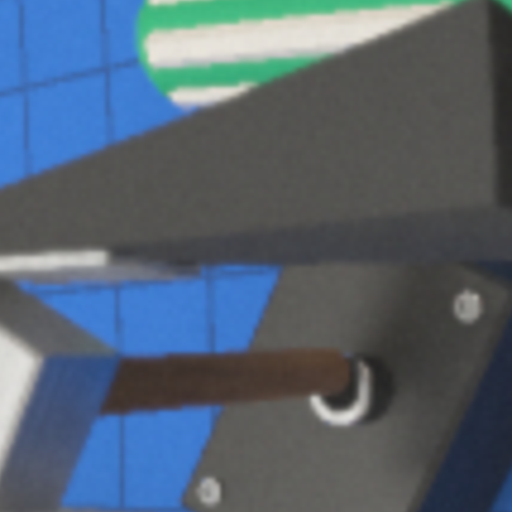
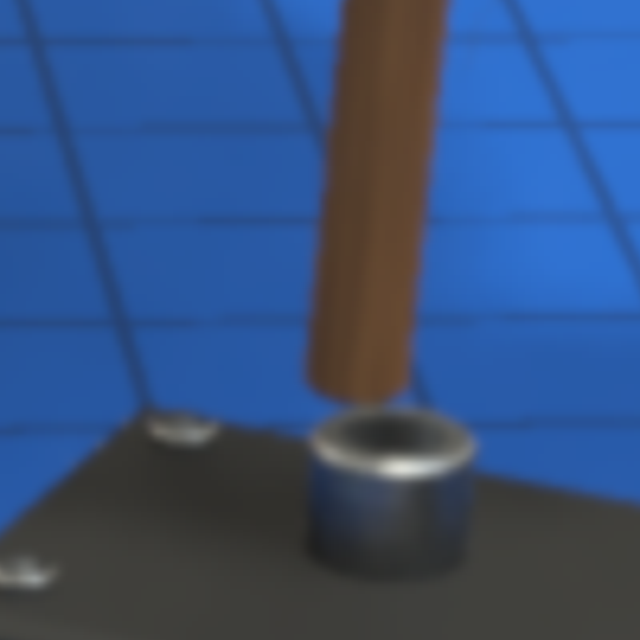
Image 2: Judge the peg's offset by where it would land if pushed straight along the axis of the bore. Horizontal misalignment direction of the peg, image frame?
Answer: left

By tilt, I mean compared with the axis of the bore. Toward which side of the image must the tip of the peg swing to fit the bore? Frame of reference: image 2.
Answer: Right

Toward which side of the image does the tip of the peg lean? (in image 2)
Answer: Left
